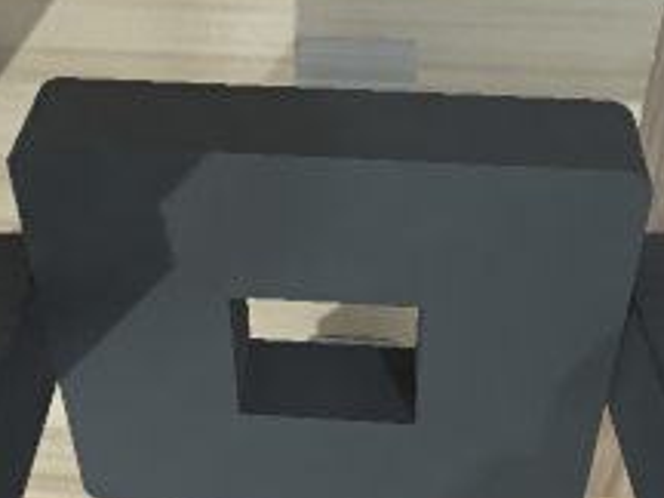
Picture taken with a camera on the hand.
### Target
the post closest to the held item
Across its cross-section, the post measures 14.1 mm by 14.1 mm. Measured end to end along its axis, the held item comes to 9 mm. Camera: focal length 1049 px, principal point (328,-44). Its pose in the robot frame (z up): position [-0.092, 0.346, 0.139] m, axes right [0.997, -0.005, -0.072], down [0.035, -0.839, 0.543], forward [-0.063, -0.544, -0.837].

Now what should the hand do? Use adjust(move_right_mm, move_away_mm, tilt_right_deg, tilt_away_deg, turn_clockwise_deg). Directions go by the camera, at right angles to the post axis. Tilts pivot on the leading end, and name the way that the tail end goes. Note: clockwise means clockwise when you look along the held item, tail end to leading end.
adjust(1.0, -0.2, 0, 0, 0)
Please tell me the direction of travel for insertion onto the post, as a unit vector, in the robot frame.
[0.00, 0.00, -1.00]
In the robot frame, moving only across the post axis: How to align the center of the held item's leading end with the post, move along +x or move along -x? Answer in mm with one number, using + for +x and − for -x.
1.0
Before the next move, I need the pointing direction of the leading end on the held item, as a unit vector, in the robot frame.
[0.00, 0.00, -1.00]
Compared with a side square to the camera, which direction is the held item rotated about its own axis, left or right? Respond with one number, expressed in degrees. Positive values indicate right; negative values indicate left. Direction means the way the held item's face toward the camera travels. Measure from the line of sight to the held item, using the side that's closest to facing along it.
-3
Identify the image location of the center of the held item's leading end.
(332,287)
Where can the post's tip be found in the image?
(344,266)
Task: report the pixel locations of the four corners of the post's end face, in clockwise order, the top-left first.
(293,228), (395,233), (392,301), (295,296)
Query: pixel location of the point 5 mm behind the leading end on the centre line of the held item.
(328,329)
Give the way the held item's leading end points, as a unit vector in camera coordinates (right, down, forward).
[0.07, -0.54, 0.84]
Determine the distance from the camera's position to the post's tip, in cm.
11.1 cm
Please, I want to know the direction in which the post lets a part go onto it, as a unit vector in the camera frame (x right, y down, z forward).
[0.07, -0.54, 0.84]
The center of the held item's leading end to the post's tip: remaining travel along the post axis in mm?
2.7 mm
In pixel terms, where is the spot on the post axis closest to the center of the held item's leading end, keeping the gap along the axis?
(342,287)
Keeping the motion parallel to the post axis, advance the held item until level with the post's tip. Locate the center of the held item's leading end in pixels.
(334,266)
